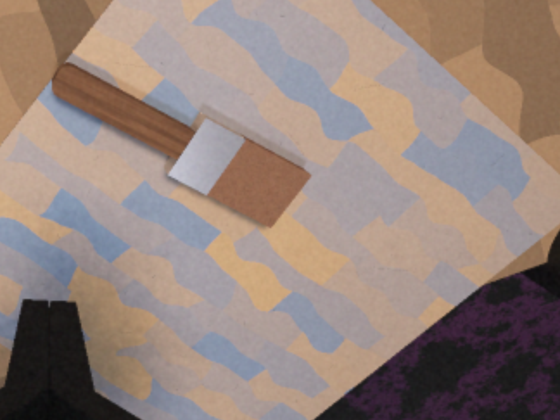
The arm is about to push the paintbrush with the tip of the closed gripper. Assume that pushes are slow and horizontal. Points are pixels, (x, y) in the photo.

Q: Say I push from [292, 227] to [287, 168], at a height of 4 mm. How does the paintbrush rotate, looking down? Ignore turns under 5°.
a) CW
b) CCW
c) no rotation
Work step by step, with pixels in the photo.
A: In the photo, it goes mostly up.
The center of mass is at [190, 147].
The push's line passes right of the center of mass.
Pushing up, right of the center of mass, turns it counterclockwise.
Answer: b
